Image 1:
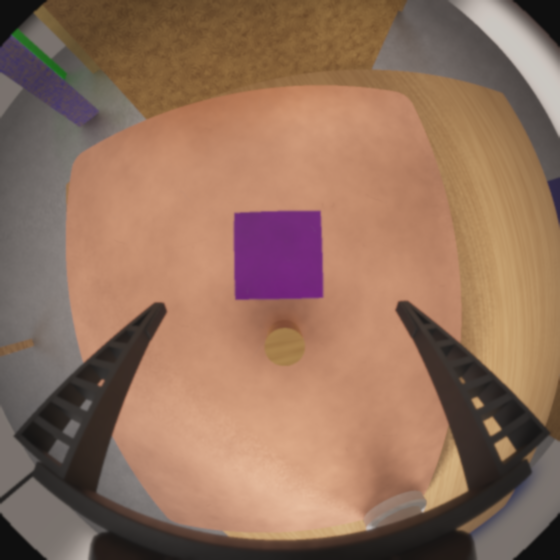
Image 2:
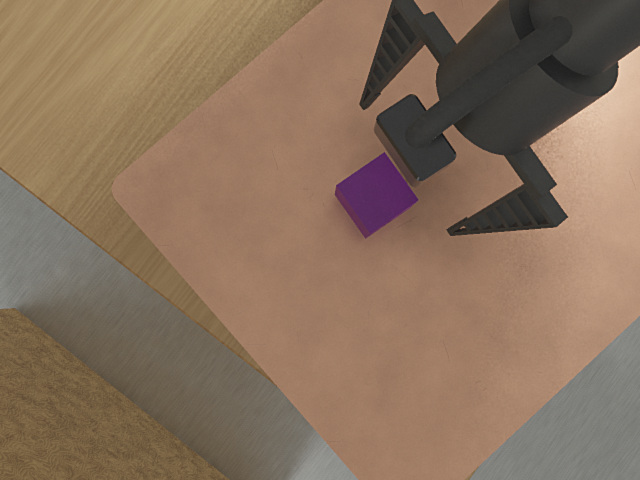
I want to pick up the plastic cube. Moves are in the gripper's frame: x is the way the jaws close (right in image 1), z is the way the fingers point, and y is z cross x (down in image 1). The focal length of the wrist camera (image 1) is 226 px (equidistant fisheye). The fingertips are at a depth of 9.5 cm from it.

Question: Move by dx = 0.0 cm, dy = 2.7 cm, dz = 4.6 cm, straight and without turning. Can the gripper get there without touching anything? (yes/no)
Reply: yes

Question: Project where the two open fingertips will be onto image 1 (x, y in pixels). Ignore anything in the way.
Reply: [203, 296] and [358, 294]
